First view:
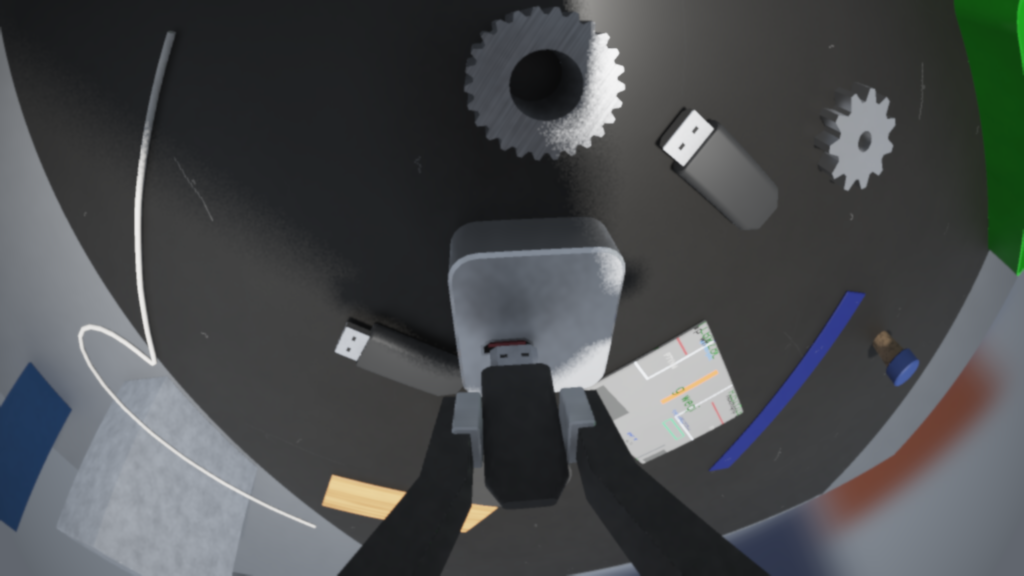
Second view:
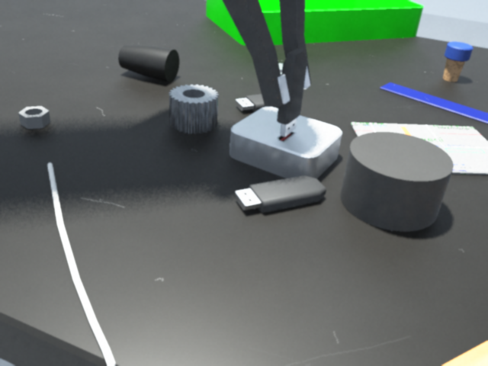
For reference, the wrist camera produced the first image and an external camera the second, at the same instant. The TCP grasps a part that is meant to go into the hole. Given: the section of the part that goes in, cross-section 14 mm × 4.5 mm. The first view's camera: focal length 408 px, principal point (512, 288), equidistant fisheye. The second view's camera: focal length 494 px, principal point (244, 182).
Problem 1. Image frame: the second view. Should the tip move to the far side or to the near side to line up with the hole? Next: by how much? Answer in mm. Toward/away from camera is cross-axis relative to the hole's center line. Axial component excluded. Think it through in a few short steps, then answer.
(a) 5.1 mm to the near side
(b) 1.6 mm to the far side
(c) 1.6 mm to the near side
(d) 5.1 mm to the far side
The second view: tip at (287, 131), hole at (285, 135)
The first view: tip at (513, 350), hole at (507, 346)
Let g be the gap along the axis, d the offset away from the second view's camera, and s the offset to the right in the second view
s ≈ 0.5 mm
In the second view it looks 2.5 mm out along the axis: 0.9 g + 0.44 d = 2.5
In the first view it looks 1.7 mm across the axis (right is positive): 0.93 d + 0.36 s = 1.7
Solving: g = 2.0 mm, d = 1.6 mm
=> c

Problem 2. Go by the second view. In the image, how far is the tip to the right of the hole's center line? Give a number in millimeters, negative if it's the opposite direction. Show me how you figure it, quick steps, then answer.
Tip at (287, 131), hole at (285, 135)
Gap along the axis ≈ 2.0 mm
Pushed straight in, it lands at (286, 134)
Its miss has a component of 0.9 px right
Scale that way ≈ 1.68 px/mm
Offset = 0.9 / 1.68 = 0.5 mm
=> 0.5

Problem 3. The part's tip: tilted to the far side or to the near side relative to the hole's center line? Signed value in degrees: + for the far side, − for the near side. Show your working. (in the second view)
If it were straight, the part would be seen about 64° from end-on
It's seen about 63° from end-on
Its rear end leans 64 - 63 = 1° to the near side, so its tip points to the far side
=> 1

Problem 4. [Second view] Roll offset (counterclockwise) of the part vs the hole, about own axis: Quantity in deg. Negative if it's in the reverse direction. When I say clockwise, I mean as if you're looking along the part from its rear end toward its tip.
0

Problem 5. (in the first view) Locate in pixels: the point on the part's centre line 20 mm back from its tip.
(519, 403)

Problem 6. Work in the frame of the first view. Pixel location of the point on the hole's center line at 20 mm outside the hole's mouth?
(513, 399)

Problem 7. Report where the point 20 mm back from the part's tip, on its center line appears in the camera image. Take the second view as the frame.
(290, 100)

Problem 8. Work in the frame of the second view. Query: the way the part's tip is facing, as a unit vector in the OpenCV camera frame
[-0.06, 0.84, 0.55]

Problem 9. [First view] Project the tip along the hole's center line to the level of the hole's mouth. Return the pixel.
(512, 345)

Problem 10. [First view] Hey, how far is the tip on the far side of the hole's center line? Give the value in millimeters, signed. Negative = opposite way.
-0.1

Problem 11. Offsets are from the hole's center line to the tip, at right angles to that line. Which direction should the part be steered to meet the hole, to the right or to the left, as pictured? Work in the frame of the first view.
It should be steered to the left.
